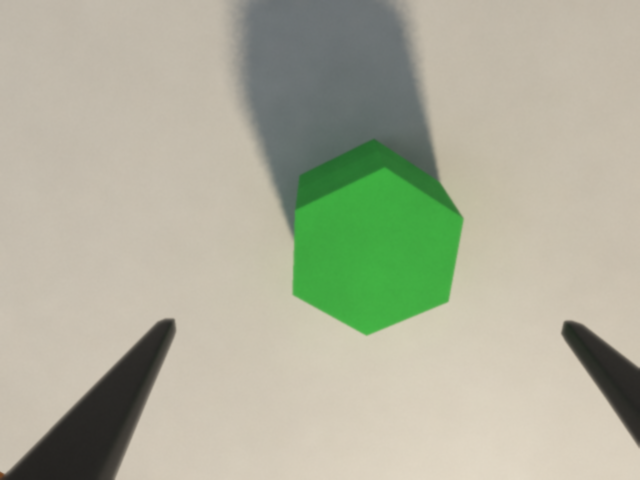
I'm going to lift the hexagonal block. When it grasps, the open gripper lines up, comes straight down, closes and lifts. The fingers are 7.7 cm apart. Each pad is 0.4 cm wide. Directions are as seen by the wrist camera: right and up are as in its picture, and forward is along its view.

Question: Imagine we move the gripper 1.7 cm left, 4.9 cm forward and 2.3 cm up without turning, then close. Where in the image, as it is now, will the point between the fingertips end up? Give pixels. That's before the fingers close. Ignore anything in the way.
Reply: (294, 221)

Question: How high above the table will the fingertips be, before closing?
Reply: 1.0 cm

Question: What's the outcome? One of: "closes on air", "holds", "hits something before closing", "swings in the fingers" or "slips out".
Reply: hits something before closing

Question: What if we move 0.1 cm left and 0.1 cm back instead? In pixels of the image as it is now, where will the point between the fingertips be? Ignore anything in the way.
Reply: (362, 327)

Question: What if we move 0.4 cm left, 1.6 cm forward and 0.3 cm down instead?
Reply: (346, 330)

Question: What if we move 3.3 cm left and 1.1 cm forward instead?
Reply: (215, 318)

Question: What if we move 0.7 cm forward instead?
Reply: (366, 321)

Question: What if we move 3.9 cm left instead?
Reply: (173, 326)

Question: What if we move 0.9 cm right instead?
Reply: (415, 326)

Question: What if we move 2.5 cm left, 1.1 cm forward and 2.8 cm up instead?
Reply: (249, 192)
